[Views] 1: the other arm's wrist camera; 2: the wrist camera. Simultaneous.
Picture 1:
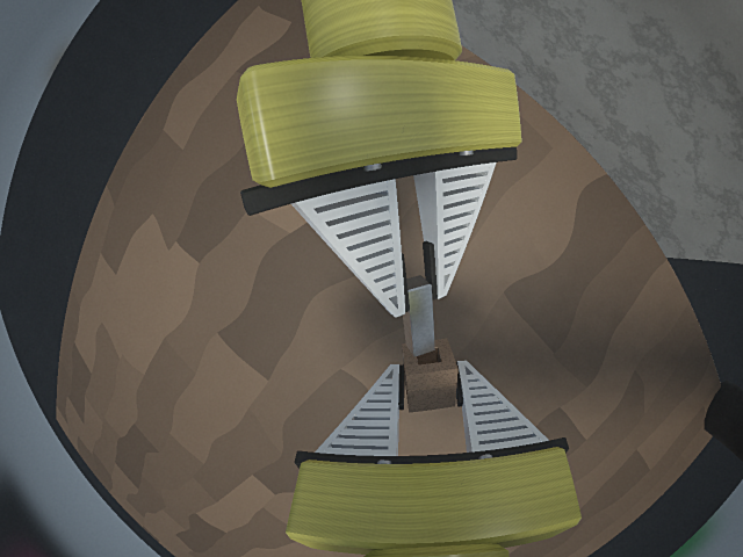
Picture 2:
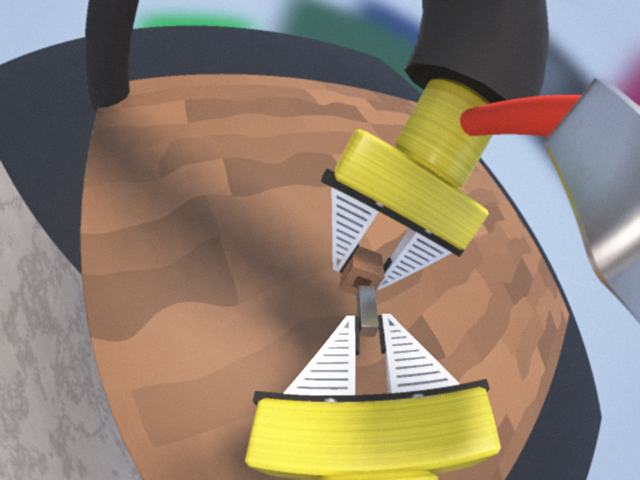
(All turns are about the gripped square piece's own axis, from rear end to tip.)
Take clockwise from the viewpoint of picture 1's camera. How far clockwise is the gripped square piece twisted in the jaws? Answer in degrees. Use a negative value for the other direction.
11.5
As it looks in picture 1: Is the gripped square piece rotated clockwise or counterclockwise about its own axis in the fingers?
clockwise
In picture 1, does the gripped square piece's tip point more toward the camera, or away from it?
away
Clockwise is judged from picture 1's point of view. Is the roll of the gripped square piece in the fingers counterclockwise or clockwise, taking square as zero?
clockwise
